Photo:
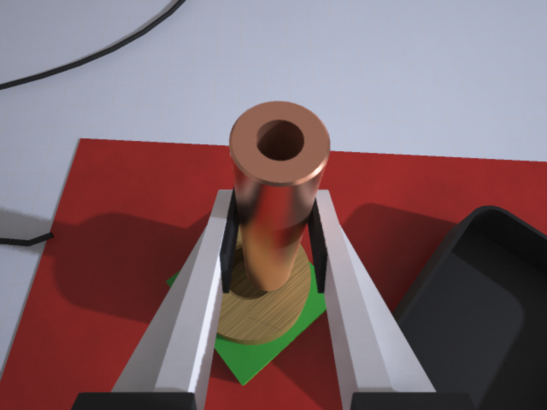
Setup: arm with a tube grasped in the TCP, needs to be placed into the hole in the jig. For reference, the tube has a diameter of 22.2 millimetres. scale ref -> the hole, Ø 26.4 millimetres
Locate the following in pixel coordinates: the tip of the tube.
[268, 268]
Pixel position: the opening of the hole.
[249, 270]
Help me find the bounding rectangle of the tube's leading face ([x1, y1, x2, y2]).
[245, 246, 290, 291]
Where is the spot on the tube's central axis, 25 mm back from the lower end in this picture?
[269, 254]
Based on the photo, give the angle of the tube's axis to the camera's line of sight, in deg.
14
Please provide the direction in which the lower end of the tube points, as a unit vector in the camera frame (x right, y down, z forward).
[-0.04, 0.40, 0.91]
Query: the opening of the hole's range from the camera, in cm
19.0 cm
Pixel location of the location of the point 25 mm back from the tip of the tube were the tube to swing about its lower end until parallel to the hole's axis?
[267, 253]
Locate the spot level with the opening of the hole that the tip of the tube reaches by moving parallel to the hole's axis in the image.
[268, 269]
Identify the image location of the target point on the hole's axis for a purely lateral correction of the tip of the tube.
[248, 268]
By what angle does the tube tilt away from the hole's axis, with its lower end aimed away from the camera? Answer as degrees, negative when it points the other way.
1
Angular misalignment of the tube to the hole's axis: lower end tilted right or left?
Left
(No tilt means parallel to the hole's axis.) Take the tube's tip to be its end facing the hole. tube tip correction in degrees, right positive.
2
